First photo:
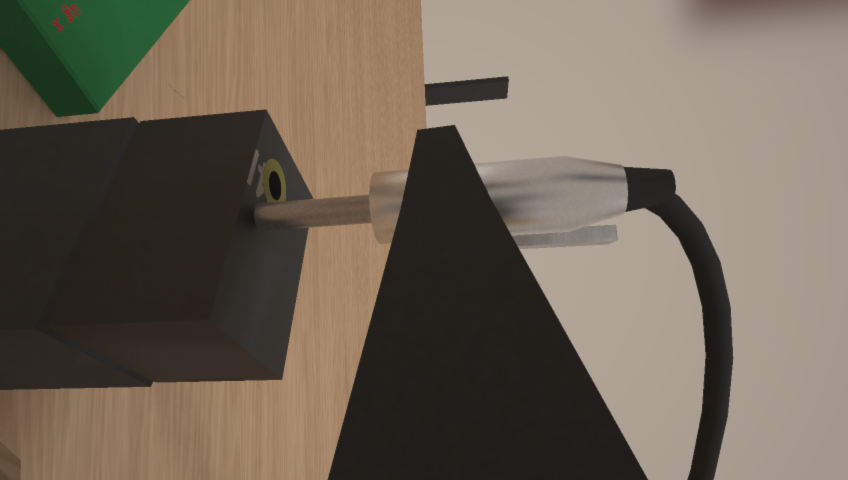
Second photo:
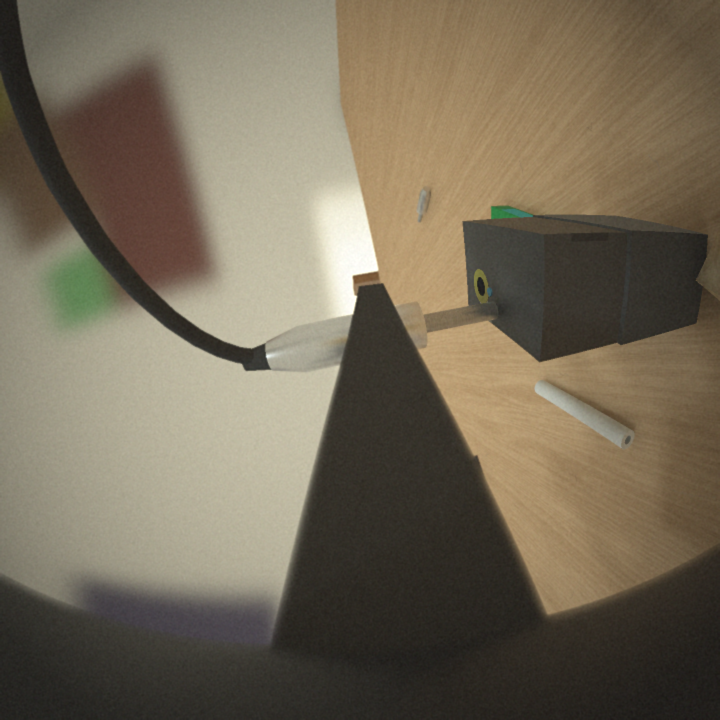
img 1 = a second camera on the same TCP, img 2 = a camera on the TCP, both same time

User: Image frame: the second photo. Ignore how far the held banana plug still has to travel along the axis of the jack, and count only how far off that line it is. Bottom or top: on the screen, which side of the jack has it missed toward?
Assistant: bottom
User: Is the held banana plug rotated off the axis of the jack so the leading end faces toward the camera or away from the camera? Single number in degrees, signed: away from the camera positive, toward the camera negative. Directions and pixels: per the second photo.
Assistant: 0
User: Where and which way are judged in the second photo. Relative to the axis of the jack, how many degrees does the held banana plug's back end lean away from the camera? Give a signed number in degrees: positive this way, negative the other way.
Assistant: 0
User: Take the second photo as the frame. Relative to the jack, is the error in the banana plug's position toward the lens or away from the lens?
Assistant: Toward the lens
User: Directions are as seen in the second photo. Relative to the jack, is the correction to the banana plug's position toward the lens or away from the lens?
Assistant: Away from the lens
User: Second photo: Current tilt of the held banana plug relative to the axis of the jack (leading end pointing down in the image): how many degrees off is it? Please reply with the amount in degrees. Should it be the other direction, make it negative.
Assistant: -1
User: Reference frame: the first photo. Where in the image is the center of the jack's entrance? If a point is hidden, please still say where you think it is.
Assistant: x=275, y=185
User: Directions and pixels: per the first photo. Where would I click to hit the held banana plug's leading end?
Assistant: x=256, y=217
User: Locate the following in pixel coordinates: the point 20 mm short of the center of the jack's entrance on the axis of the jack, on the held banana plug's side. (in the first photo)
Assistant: x=398, y=176
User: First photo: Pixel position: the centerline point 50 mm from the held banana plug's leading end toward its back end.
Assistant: x=618, y=189
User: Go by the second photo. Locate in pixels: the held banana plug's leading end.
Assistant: x=496, y=309
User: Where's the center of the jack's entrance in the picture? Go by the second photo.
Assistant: x=481, y=286
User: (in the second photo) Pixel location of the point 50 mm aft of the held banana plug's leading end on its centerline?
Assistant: x=272, y=355
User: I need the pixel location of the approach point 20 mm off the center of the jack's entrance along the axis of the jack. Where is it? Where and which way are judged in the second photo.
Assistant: x=401, y=298
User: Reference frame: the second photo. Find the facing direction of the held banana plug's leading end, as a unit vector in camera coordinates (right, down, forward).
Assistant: [0.98, -0.20, 0.01]
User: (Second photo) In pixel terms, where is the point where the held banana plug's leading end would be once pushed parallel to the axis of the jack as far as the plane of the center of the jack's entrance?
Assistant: x=497, y=309
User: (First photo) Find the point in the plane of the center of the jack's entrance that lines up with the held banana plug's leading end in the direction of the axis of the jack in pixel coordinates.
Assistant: x=255, y=217
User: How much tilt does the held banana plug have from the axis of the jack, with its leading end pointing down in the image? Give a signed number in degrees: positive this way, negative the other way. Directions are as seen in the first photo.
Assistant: 1
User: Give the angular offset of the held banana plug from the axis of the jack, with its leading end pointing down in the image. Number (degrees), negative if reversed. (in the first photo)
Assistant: 1
